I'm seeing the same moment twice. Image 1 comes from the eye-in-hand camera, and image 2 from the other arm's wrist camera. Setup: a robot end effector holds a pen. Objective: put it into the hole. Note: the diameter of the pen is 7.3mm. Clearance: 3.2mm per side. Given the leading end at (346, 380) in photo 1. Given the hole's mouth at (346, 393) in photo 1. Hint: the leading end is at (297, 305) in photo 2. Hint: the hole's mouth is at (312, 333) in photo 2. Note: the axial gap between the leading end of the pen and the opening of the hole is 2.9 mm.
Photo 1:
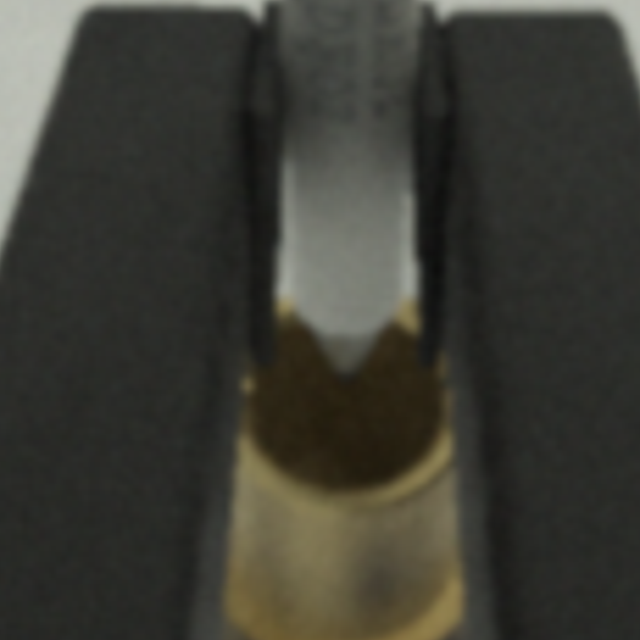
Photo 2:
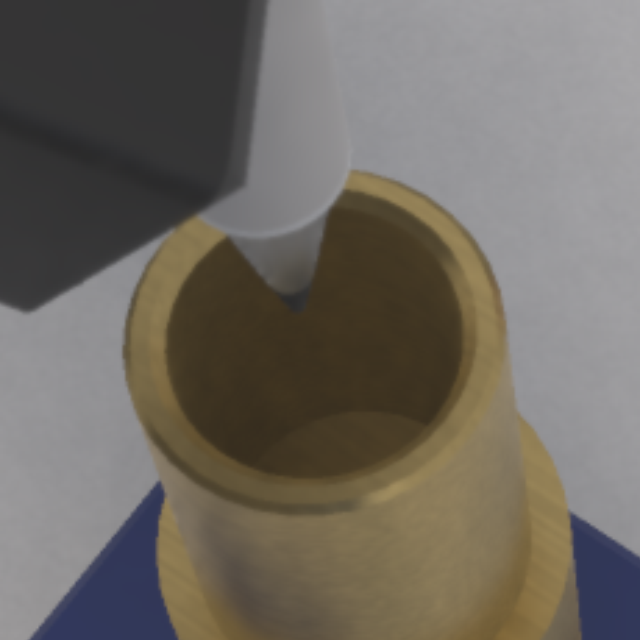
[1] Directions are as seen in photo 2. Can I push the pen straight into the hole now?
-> Yes. It's lined up and straight, so slide it straight in.

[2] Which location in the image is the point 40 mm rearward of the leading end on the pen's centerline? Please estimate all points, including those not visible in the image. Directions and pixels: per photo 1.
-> (349, 61)

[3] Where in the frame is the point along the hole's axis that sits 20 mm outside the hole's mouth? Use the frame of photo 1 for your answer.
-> (346, 255)

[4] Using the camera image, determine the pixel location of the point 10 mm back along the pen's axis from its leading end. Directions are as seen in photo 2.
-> (272, 203)

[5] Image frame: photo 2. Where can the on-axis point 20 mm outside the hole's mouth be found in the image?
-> (260, 122)

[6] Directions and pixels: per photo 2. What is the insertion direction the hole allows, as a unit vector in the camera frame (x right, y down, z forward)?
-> [0.14, 0.45, 0.88]

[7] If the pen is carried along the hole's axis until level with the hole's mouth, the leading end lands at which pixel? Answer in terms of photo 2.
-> (304, 333)

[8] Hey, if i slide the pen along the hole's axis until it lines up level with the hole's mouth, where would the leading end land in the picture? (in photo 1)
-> (346, 398)
